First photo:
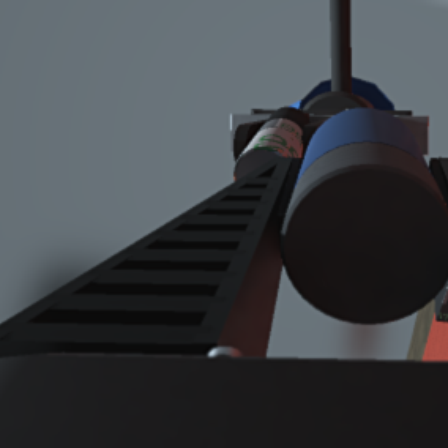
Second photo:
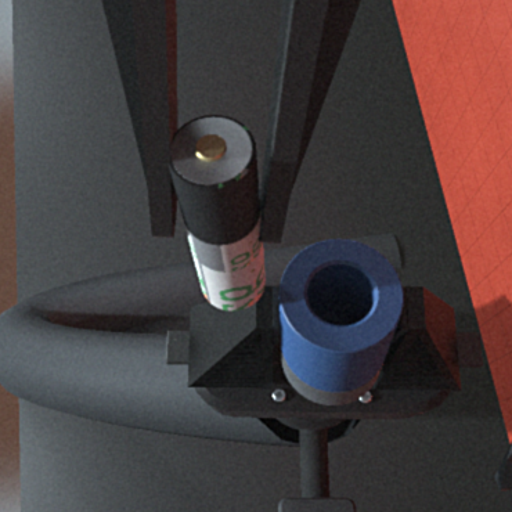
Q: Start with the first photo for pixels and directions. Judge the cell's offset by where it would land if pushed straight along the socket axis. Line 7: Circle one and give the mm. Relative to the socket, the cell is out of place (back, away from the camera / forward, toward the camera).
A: Back, away from the camera, 11 mm
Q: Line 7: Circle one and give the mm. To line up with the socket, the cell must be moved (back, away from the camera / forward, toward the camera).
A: Forward, toward the camera, 11 mm
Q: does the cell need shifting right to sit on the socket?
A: yes
